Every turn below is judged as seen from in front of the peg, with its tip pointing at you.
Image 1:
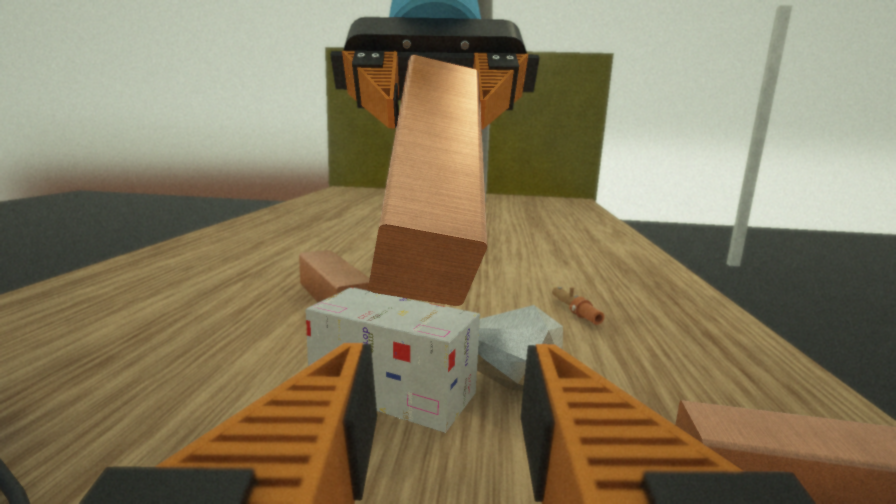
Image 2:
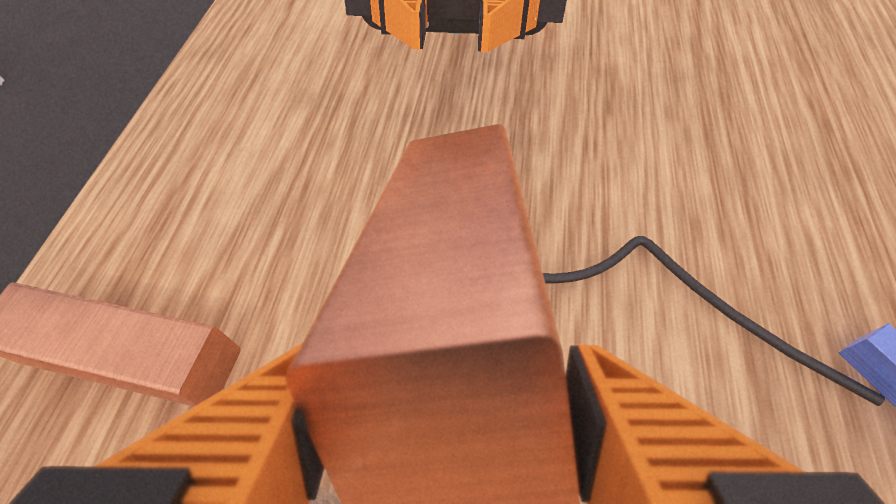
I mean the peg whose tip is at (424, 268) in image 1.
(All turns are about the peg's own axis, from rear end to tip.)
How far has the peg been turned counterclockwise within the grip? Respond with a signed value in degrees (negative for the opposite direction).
-12
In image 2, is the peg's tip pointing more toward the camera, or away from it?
away
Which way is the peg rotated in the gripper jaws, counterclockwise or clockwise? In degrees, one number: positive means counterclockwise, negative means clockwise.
-12
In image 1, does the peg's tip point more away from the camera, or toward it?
toward
